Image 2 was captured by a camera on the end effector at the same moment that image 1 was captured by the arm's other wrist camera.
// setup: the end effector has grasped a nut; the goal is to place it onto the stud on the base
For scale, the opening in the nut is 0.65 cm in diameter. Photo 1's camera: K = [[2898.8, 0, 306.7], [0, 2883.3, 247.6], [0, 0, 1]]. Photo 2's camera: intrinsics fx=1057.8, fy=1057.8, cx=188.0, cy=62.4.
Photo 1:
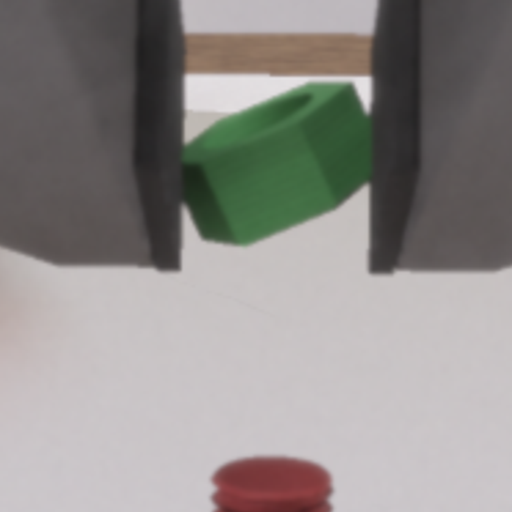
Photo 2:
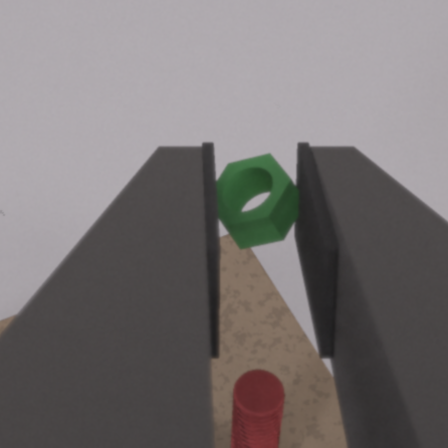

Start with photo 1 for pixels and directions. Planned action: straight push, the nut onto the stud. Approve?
Not yet. Swing the nut's back end 25.3 degrees right, pivoting on its bottom. Shift the nut 1 mm left and 19 mm toward the camera. Then guide it straight on.
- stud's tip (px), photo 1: (272,473)
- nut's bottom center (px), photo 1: (297,205)
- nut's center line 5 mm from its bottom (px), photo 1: (258,122)
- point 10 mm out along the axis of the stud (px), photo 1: (275,273)
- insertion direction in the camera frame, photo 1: [-0.02, 0.97, 0.25]
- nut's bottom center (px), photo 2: (263,214)
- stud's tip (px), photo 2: (259,390)
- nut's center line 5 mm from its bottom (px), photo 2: (247,189)
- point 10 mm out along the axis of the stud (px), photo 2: (263,341)
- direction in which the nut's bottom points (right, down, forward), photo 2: [0.43, 0.67, 0.61]
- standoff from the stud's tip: 9 mm
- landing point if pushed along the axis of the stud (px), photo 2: (260,258)
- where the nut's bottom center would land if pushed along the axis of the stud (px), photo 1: (294,361)
